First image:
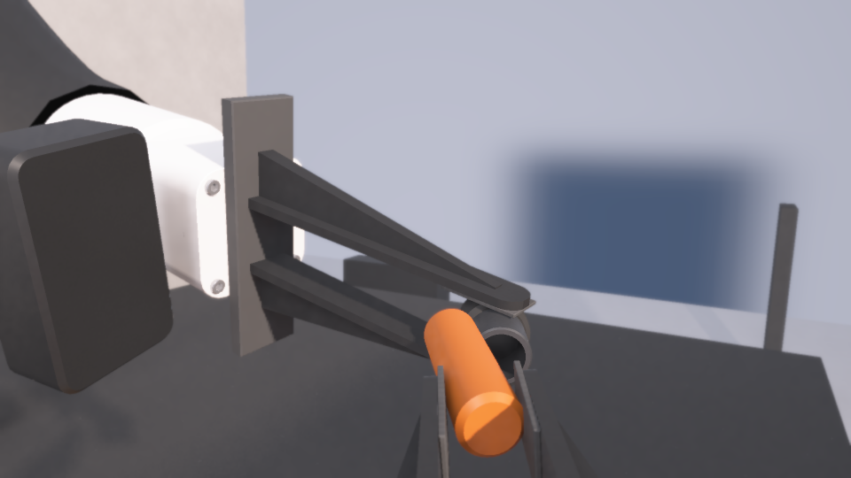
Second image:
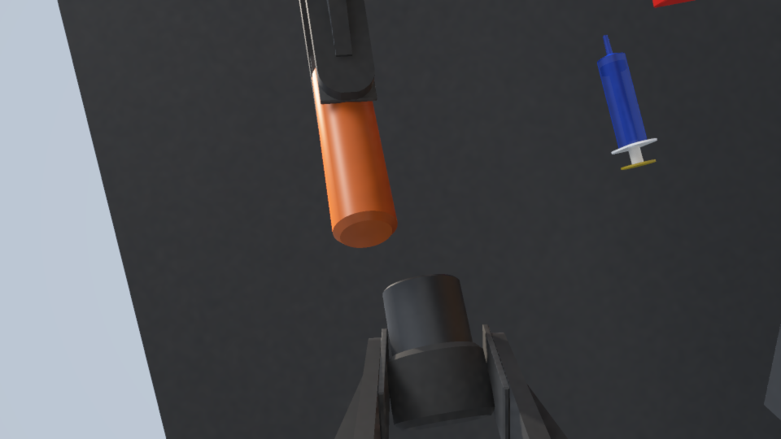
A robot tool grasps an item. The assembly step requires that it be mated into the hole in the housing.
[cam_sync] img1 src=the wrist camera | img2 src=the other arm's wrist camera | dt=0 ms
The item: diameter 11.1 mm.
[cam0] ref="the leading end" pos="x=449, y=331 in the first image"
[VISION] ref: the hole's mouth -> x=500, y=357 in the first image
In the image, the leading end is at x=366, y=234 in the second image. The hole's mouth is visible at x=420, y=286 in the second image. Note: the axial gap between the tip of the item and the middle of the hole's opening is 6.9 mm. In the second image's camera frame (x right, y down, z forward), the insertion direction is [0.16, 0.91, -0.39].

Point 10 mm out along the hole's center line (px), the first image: x=505, y=378
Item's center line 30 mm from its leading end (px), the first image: x=480, y=401
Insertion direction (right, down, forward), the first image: [0.01, -0.24, 0.97]
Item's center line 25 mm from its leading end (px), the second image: x=347, y=123
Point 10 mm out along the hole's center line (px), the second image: x=411, y=236
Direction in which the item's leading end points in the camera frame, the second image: [0.17, 0.84, -0.52]
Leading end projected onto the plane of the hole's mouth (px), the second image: x=372, y=273
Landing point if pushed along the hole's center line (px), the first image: x=448, y=319

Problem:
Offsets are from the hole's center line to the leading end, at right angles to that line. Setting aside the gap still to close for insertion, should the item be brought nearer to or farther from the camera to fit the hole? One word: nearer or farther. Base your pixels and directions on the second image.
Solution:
farther

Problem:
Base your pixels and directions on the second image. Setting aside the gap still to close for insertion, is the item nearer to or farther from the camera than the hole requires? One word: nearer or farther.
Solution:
nearer

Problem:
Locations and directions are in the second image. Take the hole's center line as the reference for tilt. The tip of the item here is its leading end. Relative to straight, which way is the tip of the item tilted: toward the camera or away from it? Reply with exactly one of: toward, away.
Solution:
toward

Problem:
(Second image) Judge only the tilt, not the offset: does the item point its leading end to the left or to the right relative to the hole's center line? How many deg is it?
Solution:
Right, 1°

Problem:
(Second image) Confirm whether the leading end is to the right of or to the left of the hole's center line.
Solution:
Left

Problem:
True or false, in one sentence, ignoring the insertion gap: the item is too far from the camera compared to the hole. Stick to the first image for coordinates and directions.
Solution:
False, it is not too far from the camera.
